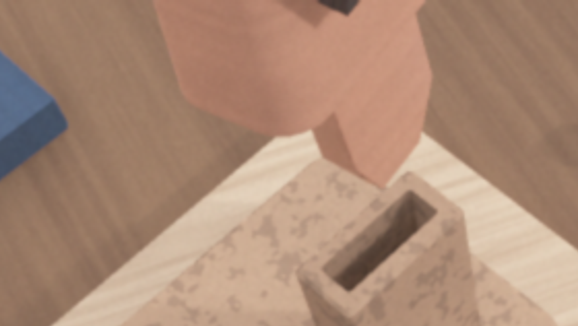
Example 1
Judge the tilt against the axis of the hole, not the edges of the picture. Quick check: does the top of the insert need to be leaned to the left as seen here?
No.

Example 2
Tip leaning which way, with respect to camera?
Toward the camera.

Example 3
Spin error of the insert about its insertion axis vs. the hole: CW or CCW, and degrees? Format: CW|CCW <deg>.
CCW 12

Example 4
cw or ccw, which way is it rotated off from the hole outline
ccw

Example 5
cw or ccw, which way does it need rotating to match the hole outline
cw

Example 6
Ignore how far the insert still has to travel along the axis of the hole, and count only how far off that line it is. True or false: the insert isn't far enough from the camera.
False

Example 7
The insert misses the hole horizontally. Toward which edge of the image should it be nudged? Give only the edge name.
left

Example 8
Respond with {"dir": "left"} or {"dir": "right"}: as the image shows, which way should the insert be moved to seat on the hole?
{"dir": "left"}
